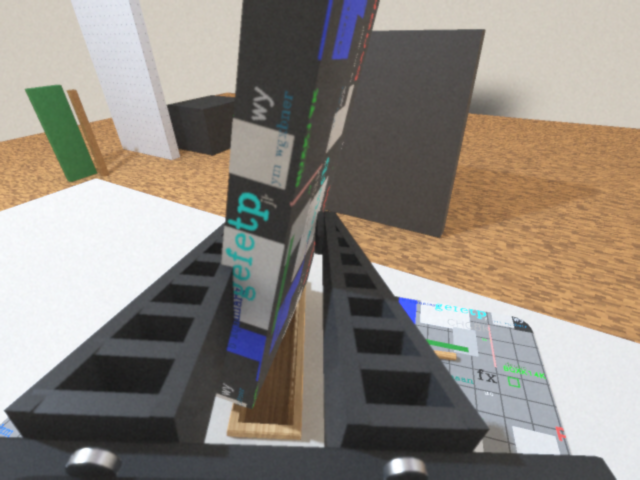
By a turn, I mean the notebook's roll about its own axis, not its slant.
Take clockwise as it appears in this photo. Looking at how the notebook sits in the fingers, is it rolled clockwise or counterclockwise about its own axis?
clockwise
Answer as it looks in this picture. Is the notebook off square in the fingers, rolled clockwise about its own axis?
yes
